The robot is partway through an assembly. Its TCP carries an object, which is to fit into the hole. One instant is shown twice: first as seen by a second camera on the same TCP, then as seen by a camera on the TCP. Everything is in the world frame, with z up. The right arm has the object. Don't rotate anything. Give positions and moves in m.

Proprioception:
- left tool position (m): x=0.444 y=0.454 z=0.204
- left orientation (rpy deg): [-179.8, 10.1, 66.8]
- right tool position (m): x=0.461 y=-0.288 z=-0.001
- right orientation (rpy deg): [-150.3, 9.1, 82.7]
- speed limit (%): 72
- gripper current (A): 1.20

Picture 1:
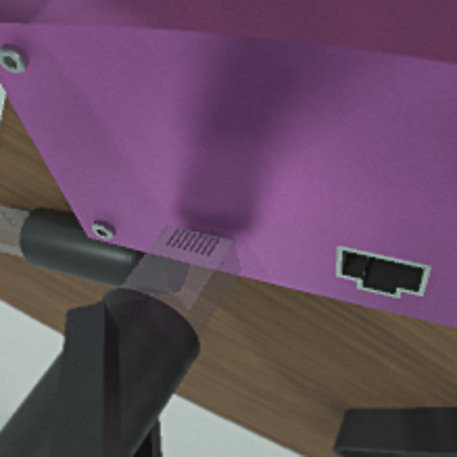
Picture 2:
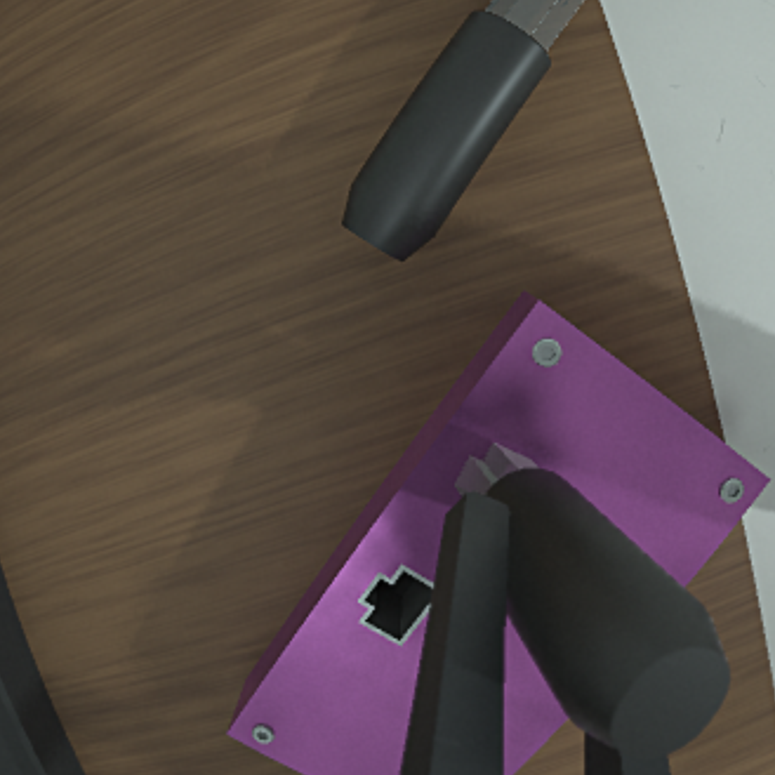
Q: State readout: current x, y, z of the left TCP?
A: x=0.444 y=0.454 z=0.204
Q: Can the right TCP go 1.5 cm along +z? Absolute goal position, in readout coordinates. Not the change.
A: x=0.461 y=-0.288 z=0.014
